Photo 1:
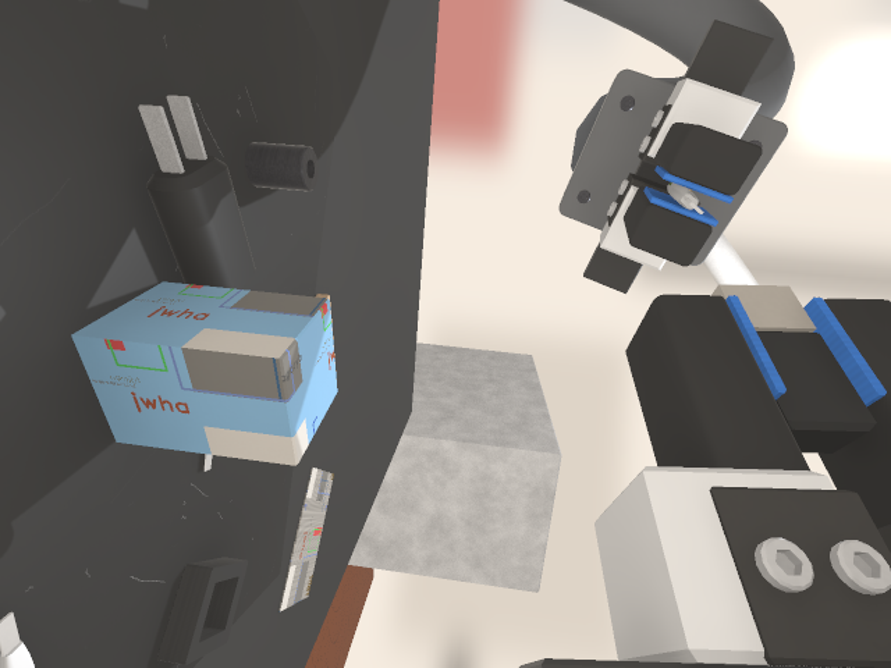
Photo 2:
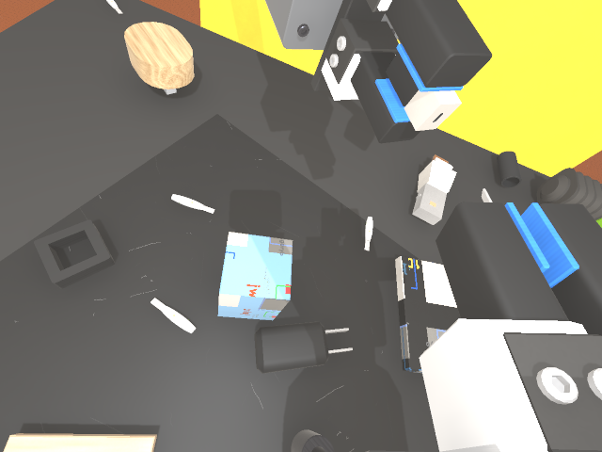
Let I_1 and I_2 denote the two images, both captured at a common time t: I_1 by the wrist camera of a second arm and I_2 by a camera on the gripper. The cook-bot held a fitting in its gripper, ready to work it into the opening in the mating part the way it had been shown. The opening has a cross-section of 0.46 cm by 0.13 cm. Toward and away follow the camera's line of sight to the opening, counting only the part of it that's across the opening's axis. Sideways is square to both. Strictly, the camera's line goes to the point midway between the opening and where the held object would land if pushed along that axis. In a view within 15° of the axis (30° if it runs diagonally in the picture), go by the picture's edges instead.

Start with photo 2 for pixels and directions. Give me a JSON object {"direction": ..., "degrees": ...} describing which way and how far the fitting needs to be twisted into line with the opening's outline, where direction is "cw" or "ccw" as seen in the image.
{"direction": "cw", "degrees": 32.0}
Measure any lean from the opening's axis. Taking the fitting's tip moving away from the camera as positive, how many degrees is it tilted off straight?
28.8°
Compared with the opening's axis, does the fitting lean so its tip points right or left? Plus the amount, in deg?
1.0° right
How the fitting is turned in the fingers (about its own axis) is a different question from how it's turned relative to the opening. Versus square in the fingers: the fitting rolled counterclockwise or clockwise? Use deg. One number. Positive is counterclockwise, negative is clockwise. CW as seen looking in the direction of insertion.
18.7
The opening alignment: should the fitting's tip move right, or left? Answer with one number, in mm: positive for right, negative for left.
-1.1
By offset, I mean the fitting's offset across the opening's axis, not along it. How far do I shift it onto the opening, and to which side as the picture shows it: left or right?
1.1 mm to the left
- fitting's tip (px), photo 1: (696, 208)
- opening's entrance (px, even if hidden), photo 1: (740, 302)
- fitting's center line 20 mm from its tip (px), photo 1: (682, 194)
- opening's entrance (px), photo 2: (437, 117)
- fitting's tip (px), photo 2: (483, 192)
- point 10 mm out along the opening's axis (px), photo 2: (451, 142)
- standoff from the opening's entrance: 29.7 mm
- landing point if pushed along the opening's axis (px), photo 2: (440, 114)
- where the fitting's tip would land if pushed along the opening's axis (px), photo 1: (747, 303)
